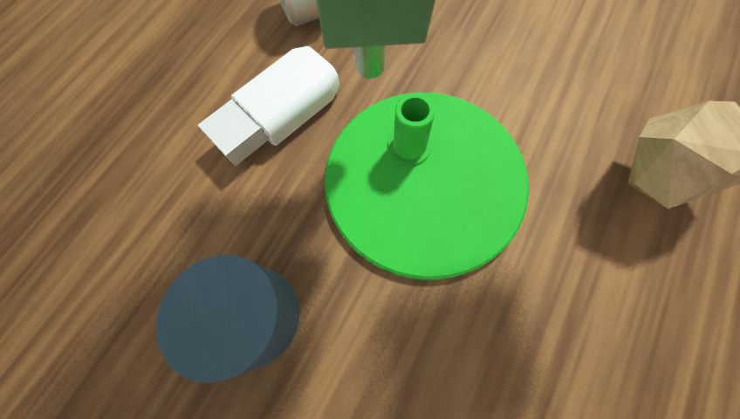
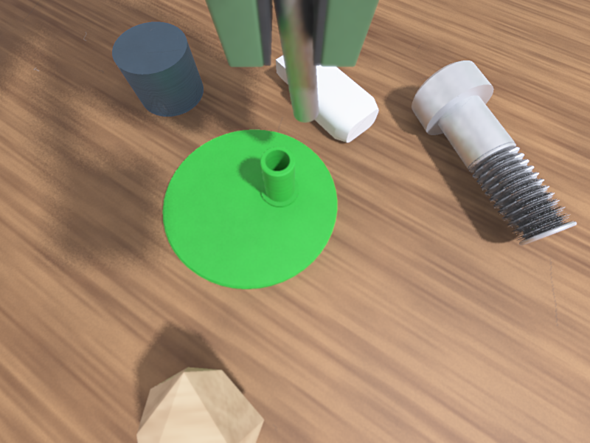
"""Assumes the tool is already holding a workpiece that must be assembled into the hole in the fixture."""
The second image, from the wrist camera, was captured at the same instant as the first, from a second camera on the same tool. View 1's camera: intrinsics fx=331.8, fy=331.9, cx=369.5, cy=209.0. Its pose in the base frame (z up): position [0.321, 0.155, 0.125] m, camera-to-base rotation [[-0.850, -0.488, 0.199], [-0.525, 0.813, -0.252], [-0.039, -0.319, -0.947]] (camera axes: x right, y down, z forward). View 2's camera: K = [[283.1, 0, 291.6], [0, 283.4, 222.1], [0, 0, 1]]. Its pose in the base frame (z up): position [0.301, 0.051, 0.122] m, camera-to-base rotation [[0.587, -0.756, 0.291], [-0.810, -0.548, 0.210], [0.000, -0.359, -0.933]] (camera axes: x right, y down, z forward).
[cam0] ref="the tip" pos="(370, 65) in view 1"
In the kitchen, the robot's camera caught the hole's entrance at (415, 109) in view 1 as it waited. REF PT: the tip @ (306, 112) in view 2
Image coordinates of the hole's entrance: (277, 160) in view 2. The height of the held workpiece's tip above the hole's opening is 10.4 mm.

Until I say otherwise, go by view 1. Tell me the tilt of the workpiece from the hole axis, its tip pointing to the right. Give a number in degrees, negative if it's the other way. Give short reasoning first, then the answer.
Tip at (370, 65)
10 mm back along its center line: (369, 43)
If it were straight, that would be at (369, 40)
The difference has a component of 0.6 px to the right
At about 3.43 px/mm, that's 0.6 / 3.43 = 0.2 mm
Its back end leans asin(0.2 / 10) = 1° that way, so its tip points to the left
Answer: -1

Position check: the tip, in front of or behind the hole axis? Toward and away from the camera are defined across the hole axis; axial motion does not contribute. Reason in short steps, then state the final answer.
View 1: tip at (370, 65), hole at (415, 109)
View 2: tip at (306, 112), hole at (277, 160)
Let g be the gap along the axis, d the offset away from view 1's camera, and s the offset to the right in view 1
s ≈ -15.3 mm
In view 1 it looks 11.8 mm out along the axis: 0.58 g + 0.81 d + 0.09 s = 11.8
In view 2 it looks 12.0 mm across the axis (right is positive): 0.98 d - 0.22 s = 12.0
Solving: g = 10.4 mm, d = 8.8 mm
Answer: behind

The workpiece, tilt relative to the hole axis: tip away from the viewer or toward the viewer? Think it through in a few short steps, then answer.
If it were straight, the workpiece would be seen about 42° from end-on
It's seen about 35° from end-on
Its back end leans 42 - 35 = 7° toward the viewer, so its tip points away from the viewer
Answer: away

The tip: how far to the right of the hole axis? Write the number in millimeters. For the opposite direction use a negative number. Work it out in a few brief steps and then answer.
Tip at (370, 65), hole at (415, 109)
Gap along the axis ≈ 10.4 mm
Pushed straight in, it lands at (371, 87)
Its miss has a component of 44.6 px to the left
Scale that way ≈ 2.92 px/mm
Offset = 44.6 / 2.92 = 15.3 mm
Answer: -15.3

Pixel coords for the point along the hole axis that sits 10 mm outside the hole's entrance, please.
(418, 90)

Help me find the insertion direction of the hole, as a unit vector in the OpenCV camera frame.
[0.04, 0.32, 0.95]

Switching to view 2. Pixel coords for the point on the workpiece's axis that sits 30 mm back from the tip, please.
(296, 32)

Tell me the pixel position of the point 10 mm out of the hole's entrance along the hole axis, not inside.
(276, 144)

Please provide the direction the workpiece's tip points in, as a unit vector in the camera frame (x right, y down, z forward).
[0.13, 0.35, 0.93]

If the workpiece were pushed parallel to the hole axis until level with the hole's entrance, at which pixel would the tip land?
(304, 130)

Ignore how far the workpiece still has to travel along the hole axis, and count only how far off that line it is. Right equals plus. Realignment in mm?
-10.8 mm
